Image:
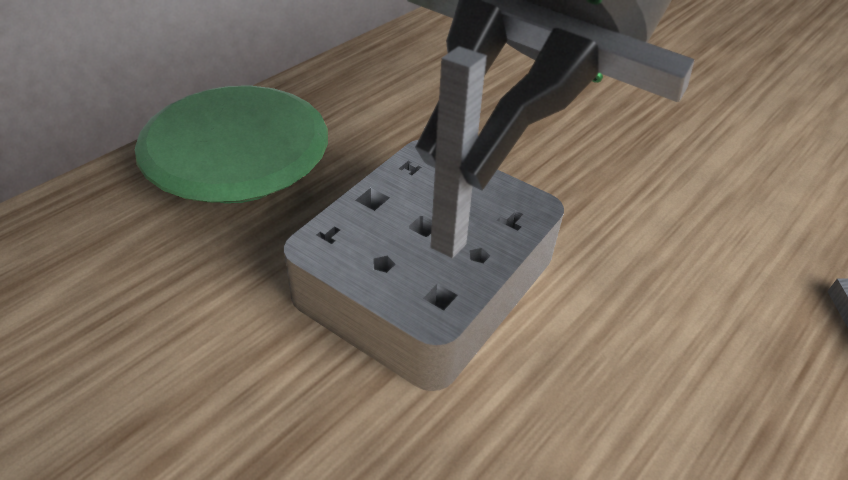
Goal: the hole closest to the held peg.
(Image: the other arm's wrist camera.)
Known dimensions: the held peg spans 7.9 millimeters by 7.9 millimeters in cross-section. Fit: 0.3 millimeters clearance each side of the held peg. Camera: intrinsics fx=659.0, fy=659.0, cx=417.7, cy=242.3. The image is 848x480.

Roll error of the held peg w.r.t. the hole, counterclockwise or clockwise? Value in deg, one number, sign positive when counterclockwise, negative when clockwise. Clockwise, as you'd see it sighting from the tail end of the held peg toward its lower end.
+1.6
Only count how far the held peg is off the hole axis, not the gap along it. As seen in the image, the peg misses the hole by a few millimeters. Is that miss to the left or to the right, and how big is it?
To the right, 0.9 mm
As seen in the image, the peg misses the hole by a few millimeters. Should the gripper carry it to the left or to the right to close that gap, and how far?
To the left, 0.9 mm
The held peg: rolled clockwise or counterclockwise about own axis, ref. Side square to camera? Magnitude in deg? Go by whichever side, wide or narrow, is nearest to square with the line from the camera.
Clockwise, 29.2°
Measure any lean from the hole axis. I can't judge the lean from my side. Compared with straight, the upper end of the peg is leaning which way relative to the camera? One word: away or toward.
away
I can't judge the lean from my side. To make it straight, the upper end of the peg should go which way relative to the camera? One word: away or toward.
toward
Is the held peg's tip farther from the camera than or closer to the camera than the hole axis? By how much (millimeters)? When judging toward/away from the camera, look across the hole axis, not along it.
Closer, 0.5 mm
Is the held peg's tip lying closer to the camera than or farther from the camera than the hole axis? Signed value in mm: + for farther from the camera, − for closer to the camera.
-0.5
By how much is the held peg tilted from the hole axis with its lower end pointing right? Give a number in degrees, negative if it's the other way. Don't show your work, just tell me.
+0.8
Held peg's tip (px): (448, 245)
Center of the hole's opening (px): (440, 296)
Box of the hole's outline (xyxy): [422, 283, 458, 310]
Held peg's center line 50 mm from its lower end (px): (460, 99)
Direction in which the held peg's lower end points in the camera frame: [-0.03, 0.75, 0.67]
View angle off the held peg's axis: 48.1°
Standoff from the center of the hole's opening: 24.7 mm
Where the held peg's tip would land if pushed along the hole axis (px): (443, 298)
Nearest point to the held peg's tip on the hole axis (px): (445, 244)
